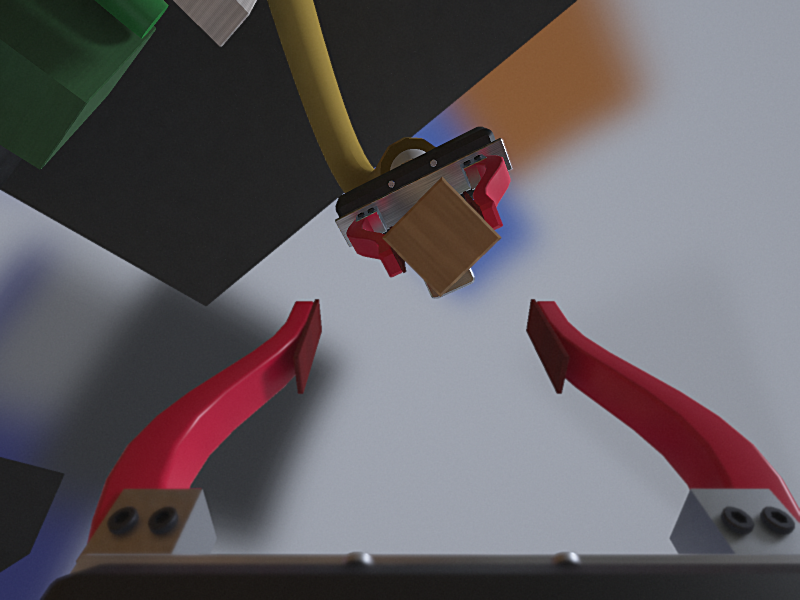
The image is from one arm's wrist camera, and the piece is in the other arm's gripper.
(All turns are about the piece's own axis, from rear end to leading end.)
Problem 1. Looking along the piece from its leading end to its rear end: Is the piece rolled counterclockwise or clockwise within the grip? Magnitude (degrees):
counterclockwise, 20°
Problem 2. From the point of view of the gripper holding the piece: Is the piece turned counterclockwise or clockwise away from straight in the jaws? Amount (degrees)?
clockwise, 20°
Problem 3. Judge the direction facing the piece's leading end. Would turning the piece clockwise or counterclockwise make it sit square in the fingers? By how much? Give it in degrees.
clockwise, 20°
